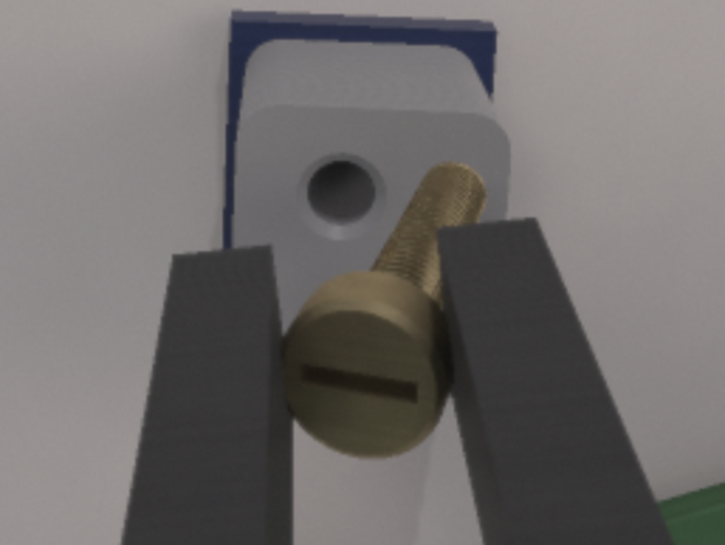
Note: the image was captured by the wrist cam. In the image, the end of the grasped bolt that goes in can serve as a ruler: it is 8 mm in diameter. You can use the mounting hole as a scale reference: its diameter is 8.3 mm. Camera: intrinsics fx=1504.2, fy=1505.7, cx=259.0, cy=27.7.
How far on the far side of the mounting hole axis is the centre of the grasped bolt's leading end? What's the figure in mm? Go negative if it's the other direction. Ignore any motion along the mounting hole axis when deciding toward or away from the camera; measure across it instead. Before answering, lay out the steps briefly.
Tip at [453, 192], mounting hole at [341, 196]
Gap along the axis ≈ 7.2 mm
Pushed straight in, it lands at [447, 173]
Its miss has a component of 2.2 px towards the camera
Scale that way ≈ 7.85 px/mm
Offset = 2.2 / 7.85 = 0.3 mm
=> -0.3

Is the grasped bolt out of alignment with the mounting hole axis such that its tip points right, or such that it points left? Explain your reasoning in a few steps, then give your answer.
Tip at [453, 192]
30 mm back along its center line: [402, 294]
If it were straight, that would be at [486, 291]
The difference has a component of 82.1 px left
At about 10.27 px/mm, that's 82.1 / 10.27 = 8.0 mm
Its rear end leans asin(8.0 / 30) = 15° that way, so its tip points right
=> right

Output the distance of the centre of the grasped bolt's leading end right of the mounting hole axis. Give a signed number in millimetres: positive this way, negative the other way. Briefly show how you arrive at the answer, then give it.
Tip at [453, 192], mounting hole at [341, 196]
Gap along the axis ≈ 7.2 mm
Pushed straight in, it lands at [447, 173]
Its miss has a component of 108.8 px right
Scale that way ≈ 8.24 px/mm
Offset = 108.8 / 8.24 = 13.2 mm
=> 13.2
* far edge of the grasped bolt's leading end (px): [459, 223]
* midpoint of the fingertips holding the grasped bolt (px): [362, 316]
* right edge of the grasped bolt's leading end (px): [486, 188]
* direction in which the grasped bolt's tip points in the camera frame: [0.29, -0.23, 0.93]
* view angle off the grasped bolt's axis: 22°
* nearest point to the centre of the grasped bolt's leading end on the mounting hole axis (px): [343, 216]
